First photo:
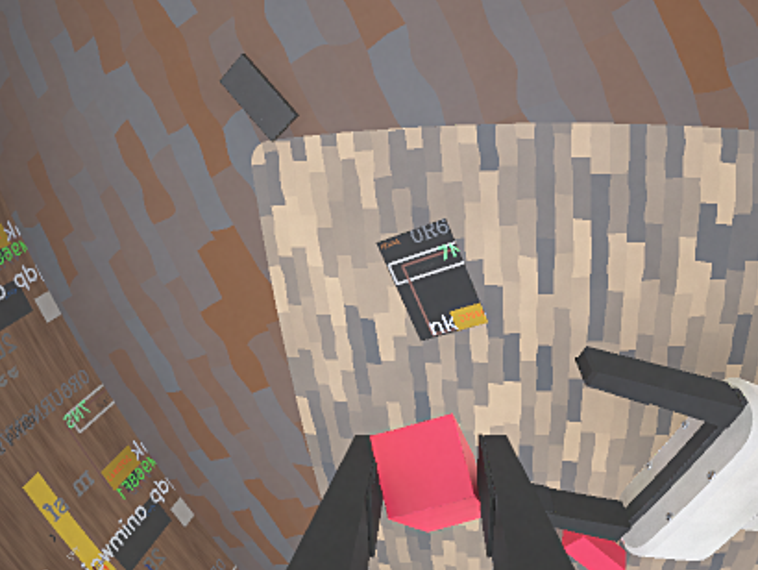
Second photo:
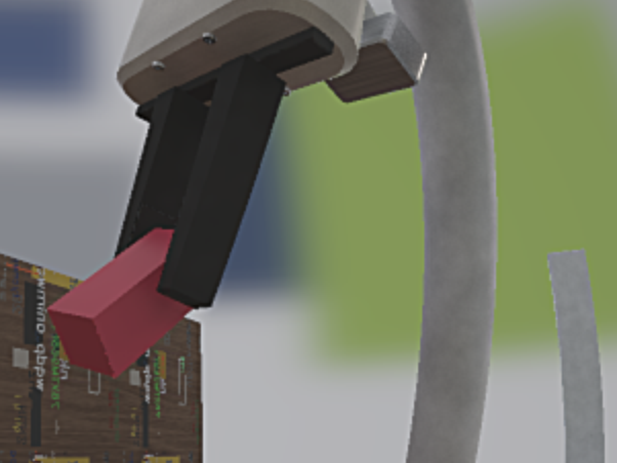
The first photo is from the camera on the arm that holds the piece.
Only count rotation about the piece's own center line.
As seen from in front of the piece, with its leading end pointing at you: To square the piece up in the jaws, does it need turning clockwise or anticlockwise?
anticlockwise
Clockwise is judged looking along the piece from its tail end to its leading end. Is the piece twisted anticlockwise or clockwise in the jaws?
anticlockwise
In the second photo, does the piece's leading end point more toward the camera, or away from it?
toward
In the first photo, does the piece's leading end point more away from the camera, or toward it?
away
